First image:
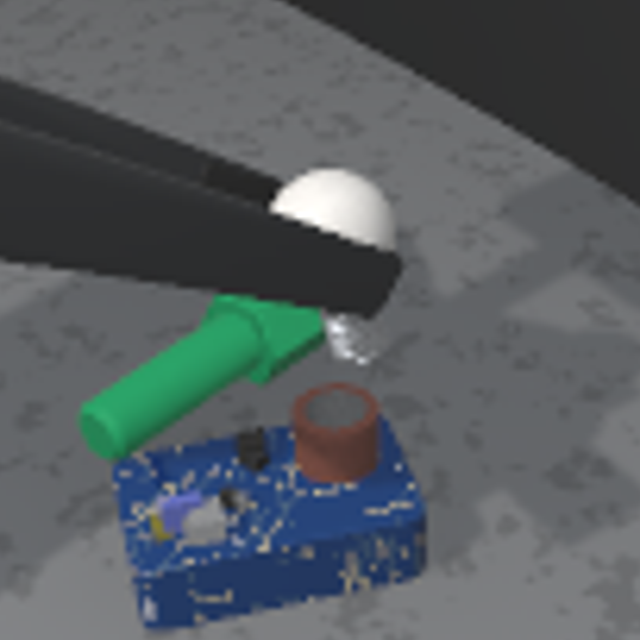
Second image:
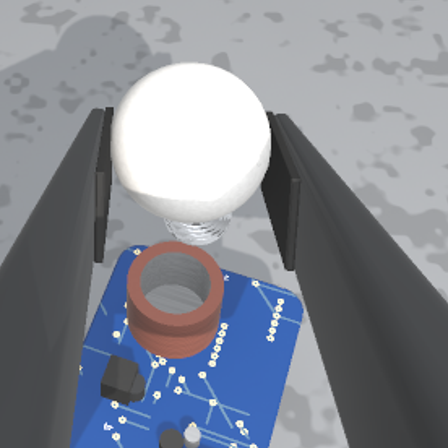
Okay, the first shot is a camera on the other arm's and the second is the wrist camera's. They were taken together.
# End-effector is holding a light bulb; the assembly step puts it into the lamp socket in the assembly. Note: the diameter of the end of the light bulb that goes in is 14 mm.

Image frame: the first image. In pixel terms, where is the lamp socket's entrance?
(335, 409)
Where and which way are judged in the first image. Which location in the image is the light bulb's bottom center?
(359, 347)
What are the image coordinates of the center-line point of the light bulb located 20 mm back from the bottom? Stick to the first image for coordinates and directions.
(341, 276)
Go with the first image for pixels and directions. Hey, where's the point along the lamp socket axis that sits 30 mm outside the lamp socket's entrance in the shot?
(331, 304)
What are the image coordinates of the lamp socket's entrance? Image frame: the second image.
(175, 282)
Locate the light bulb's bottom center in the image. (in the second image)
(197, 216)
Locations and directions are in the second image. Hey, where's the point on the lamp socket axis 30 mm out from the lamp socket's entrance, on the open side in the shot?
(182, 202)
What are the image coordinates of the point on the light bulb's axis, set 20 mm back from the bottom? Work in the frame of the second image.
(192, 171)
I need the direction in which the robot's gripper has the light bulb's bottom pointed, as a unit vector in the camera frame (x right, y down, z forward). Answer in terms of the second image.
[0.16, 0.53, 0.83]
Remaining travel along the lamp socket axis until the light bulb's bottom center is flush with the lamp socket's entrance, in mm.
18 mm
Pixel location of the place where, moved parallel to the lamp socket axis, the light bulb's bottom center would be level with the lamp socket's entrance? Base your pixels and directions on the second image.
(192, 263)
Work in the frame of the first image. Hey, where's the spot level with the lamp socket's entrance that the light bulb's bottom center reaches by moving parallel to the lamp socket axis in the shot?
(361, 410)
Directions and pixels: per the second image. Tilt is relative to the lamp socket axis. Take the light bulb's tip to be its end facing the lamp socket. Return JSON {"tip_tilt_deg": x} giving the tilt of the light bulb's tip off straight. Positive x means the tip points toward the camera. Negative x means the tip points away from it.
{"tip_tilt_deg": -10}
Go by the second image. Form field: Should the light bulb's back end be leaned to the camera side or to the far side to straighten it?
The back end should be leaned 10° to the far side.
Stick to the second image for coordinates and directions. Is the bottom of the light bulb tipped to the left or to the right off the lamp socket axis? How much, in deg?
5° right
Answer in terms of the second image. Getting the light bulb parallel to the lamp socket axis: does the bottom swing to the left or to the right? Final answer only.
Left
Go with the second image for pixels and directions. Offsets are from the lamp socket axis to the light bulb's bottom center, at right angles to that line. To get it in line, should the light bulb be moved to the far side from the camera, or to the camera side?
To the camera side, 5 mm.
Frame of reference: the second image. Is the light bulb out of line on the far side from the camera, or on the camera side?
On the far side from the camera, 5 mm.
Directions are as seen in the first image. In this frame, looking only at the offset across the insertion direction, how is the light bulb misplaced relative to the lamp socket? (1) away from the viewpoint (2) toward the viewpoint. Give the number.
2
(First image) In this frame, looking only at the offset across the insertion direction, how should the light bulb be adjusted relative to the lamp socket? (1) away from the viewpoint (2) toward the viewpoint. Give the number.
1
